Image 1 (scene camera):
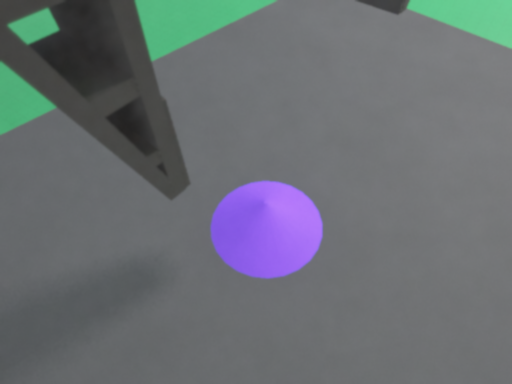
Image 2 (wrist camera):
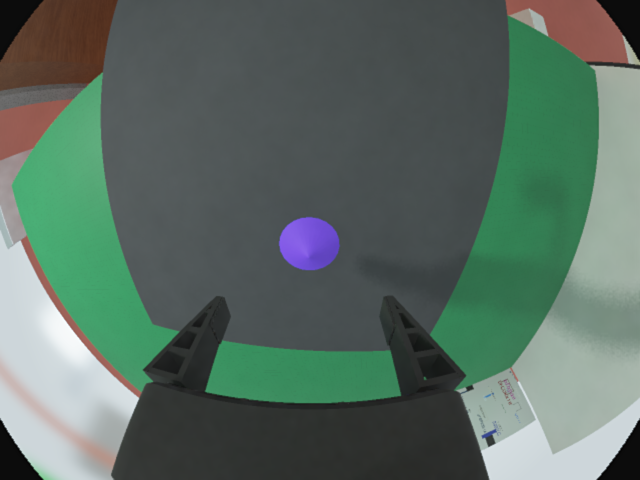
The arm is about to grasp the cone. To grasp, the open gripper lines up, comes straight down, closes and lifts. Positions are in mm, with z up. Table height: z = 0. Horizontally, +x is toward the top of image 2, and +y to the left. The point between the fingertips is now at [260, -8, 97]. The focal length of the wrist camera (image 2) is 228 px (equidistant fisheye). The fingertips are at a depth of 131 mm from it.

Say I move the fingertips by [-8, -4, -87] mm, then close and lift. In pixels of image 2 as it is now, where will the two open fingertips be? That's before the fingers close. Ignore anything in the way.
[262, 249] and [362, 247]

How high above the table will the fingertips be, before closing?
10 mm

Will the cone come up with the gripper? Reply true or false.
false

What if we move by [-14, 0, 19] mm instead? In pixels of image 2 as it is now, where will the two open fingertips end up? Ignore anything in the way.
[225, 342] and [383, 343]
